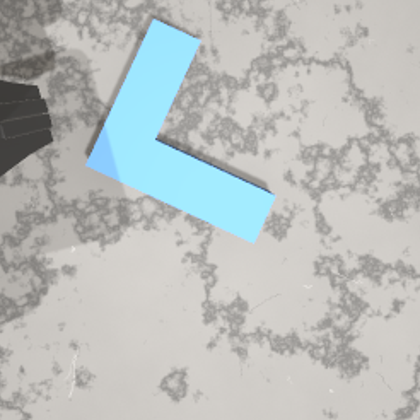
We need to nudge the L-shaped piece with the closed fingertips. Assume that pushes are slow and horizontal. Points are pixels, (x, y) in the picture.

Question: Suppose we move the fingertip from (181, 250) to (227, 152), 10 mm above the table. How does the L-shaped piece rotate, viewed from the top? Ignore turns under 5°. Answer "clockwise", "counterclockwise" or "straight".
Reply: counterclockwise
